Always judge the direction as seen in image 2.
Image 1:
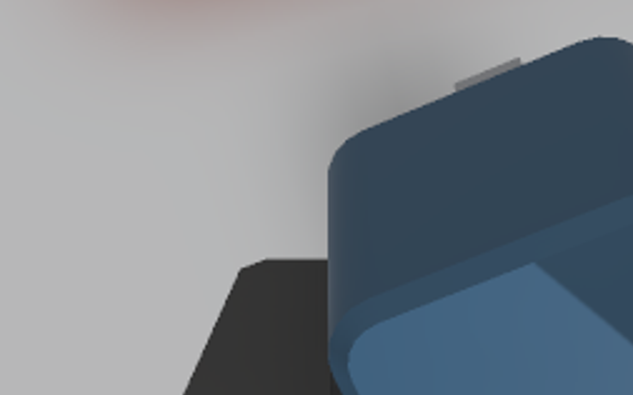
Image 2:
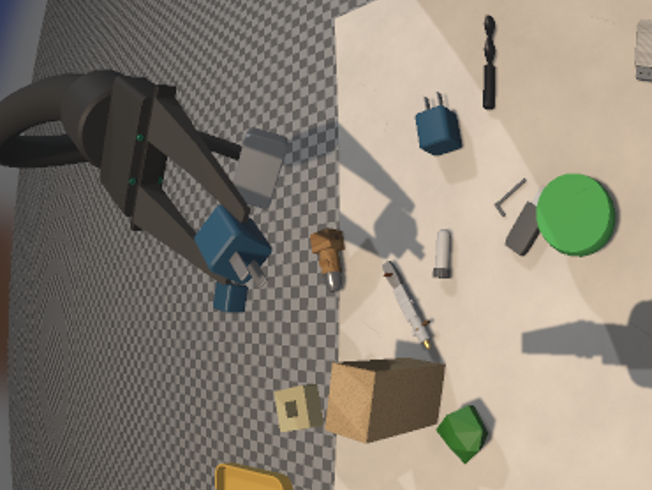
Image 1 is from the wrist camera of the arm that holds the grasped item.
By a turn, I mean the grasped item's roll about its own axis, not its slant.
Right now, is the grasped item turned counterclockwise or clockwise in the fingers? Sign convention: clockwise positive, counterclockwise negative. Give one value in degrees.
23
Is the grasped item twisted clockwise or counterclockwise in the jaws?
Clockwise
